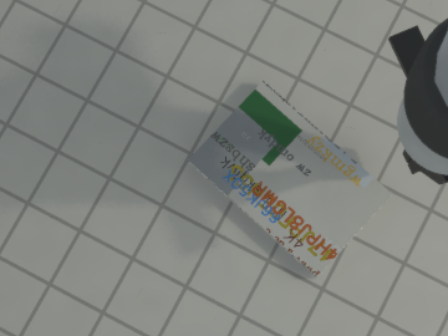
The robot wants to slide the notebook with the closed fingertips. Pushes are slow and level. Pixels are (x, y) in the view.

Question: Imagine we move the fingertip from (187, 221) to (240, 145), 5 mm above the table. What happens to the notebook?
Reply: It slides, and turns clockwise by about 30° (seen from above).
